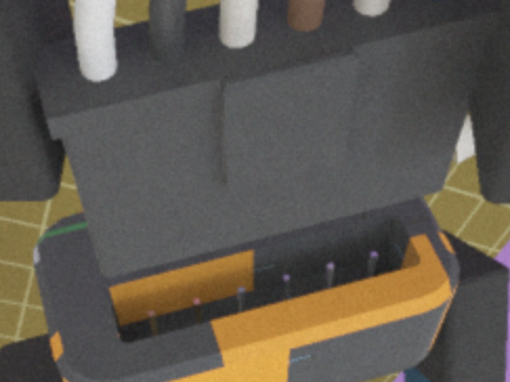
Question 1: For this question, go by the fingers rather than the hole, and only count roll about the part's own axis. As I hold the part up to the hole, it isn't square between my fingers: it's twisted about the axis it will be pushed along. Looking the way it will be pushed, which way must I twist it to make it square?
Clockwise
